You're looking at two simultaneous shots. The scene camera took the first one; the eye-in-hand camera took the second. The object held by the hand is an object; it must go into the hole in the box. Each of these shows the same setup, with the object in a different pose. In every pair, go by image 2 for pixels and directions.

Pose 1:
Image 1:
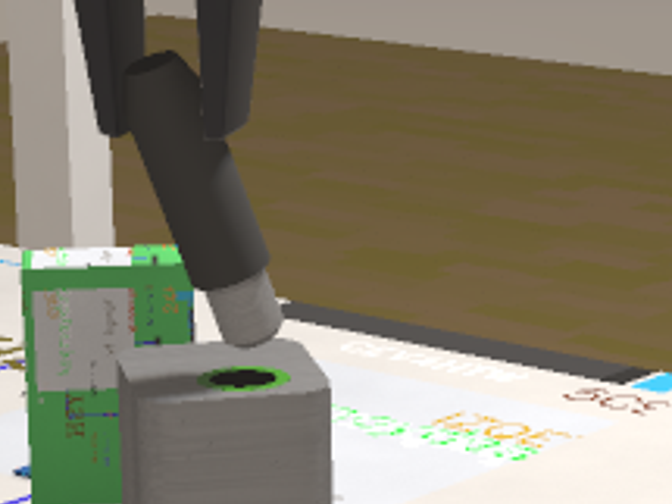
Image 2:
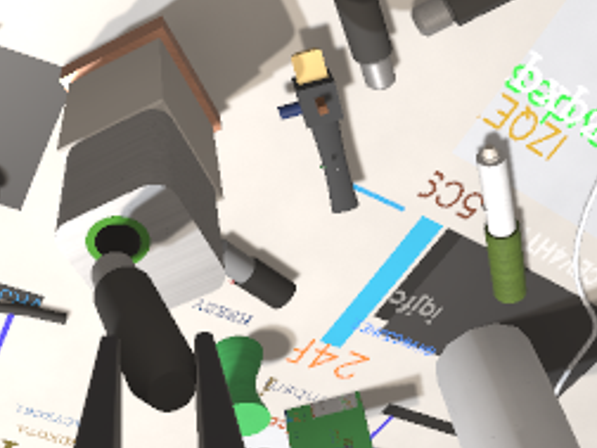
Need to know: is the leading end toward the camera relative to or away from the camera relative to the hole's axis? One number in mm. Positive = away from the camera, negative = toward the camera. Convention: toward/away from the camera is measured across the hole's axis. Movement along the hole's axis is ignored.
+3.8

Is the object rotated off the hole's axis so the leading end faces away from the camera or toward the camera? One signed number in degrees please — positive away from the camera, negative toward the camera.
+14.6

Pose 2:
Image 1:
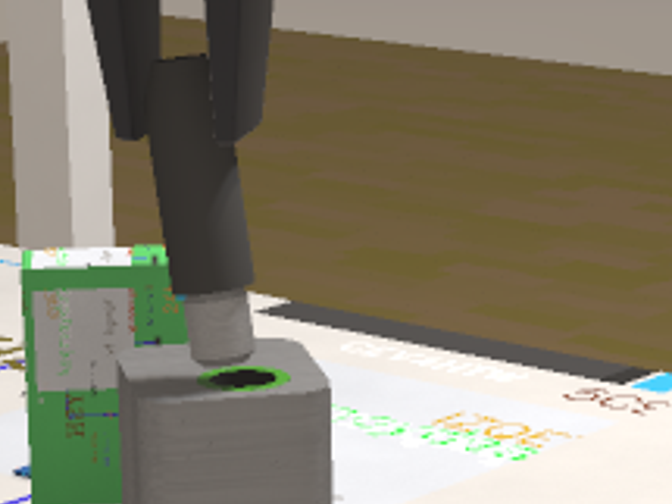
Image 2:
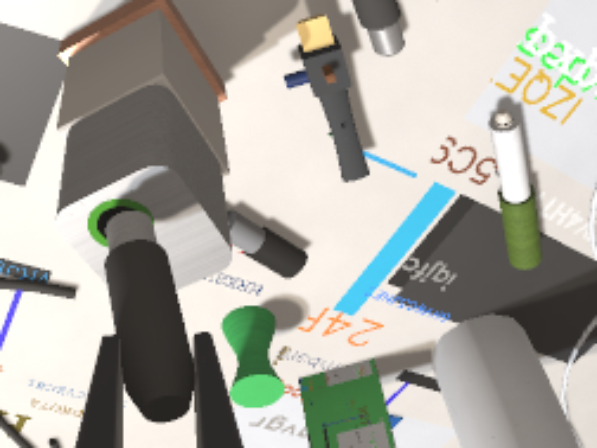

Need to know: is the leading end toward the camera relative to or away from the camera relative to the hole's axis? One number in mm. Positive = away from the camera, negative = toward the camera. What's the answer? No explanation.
-3.7

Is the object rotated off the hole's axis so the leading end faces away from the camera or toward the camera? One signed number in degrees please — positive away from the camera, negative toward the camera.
-2.3
